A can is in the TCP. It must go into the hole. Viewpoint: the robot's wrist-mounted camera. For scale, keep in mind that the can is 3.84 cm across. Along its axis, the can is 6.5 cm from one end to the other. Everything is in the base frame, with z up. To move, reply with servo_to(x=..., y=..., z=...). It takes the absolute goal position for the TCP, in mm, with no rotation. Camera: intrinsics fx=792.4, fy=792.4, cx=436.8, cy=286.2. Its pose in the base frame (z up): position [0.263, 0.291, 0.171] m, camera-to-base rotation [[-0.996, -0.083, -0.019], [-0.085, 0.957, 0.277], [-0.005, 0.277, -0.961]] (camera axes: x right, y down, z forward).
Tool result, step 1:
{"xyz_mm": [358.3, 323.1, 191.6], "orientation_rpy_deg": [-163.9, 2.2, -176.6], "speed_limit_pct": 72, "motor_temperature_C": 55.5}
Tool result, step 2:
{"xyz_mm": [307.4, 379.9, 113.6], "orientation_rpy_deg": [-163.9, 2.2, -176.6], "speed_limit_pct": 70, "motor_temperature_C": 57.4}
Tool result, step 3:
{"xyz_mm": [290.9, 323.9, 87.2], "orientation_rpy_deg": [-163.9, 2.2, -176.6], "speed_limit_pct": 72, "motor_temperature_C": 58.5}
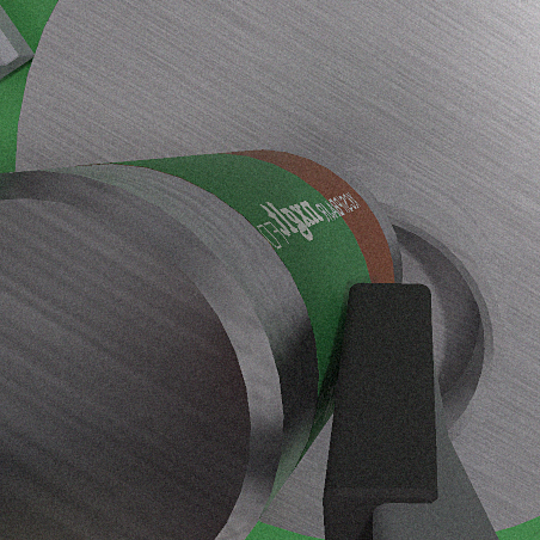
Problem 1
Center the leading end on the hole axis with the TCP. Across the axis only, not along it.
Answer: servo_to(x=280.3, y=339.1, z=87.2)

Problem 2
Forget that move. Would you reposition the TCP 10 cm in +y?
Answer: servo_to(x=290.9, y=423.9, z=87.2)

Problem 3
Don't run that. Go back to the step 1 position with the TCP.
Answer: servo_to(x=358.3, y=323.1, z=191.6)
